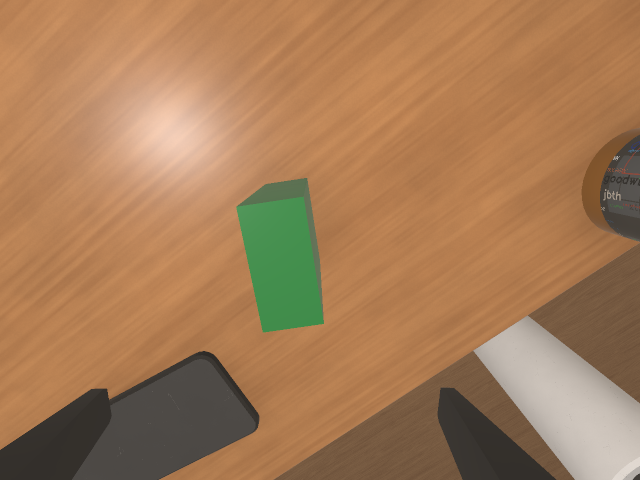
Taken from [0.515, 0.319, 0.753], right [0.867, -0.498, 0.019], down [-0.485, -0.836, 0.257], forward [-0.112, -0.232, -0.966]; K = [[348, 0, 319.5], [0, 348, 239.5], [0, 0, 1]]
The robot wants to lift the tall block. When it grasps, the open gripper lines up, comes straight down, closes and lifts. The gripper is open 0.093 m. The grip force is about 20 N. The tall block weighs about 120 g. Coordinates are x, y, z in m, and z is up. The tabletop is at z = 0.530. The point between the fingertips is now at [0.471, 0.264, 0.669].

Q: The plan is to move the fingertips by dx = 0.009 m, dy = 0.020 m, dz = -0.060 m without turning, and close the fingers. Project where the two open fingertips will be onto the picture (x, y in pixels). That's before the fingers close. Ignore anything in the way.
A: [176, 261] and [391, 262]

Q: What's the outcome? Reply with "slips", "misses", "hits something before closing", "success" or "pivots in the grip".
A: success
